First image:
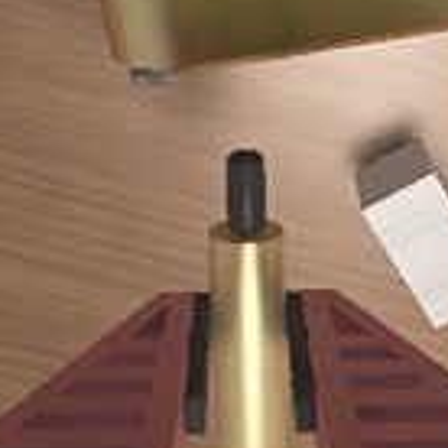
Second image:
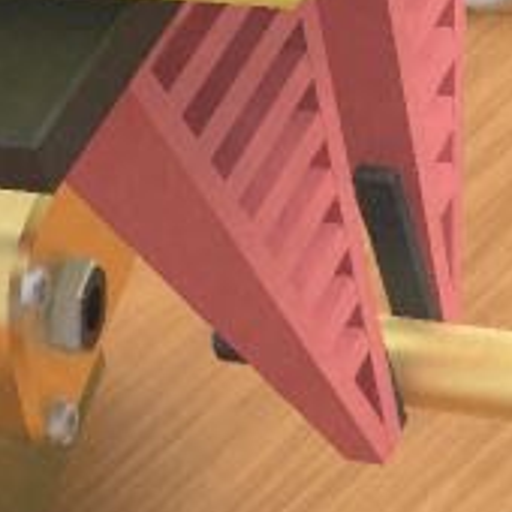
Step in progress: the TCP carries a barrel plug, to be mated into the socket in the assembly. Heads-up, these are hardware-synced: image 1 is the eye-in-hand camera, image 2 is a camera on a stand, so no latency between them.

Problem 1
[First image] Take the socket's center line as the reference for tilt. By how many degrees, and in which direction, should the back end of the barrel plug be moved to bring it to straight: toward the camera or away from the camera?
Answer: 9°, away from the camera
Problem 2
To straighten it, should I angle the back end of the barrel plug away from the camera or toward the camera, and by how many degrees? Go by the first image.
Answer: Away from the camera, 9 degrees
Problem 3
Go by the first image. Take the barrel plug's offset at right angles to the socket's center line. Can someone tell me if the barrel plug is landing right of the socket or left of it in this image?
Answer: It's landing left of it.
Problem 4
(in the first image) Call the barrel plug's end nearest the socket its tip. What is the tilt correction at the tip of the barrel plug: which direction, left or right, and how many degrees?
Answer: Left, 9°
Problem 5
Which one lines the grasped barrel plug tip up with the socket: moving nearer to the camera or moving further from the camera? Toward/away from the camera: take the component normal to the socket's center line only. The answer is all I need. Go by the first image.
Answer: Nearer
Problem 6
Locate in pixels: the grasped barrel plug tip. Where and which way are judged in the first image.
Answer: (245, 152)
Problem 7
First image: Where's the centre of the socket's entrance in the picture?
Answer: (234, 43)
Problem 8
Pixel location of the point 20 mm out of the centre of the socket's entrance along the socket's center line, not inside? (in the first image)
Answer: (259, 178)
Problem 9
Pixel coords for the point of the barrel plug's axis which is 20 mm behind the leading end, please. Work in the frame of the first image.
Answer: (247, 293)
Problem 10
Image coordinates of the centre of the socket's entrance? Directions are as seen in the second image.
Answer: (93, 308)
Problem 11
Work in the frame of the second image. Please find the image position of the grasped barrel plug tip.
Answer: (219, 337)
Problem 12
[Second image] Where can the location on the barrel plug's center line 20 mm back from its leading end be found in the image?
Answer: (368, 357)
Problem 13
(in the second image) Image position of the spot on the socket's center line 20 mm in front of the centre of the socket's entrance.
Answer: (252, 329)
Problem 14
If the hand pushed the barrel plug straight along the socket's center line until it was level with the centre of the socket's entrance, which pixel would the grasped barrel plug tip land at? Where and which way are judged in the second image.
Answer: (90, 321)
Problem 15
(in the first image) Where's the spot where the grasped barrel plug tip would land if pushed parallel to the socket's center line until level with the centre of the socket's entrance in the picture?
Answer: (224, 43)
